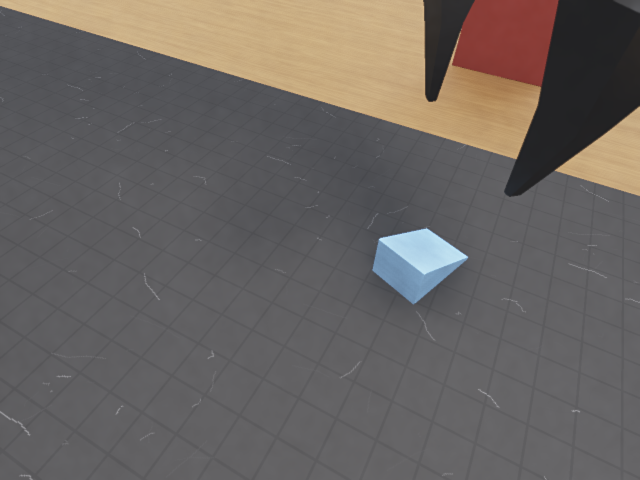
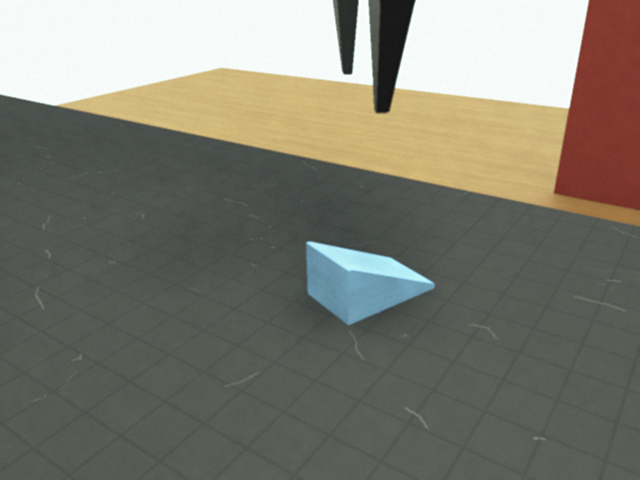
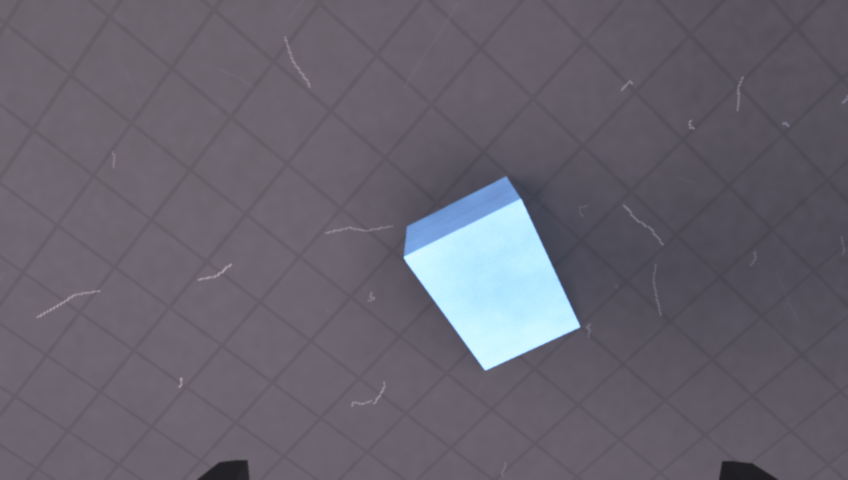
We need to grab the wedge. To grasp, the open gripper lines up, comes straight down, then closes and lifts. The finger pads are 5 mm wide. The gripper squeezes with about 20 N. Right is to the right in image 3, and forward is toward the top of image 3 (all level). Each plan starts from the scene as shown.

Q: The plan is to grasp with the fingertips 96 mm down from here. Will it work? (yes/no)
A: no

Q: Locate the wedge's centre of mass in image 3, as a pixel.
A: (487, 266)

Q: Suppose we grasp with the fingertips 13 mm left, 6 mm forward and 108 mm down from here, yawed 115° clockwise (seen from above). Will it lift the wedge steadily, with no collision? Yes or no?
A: No
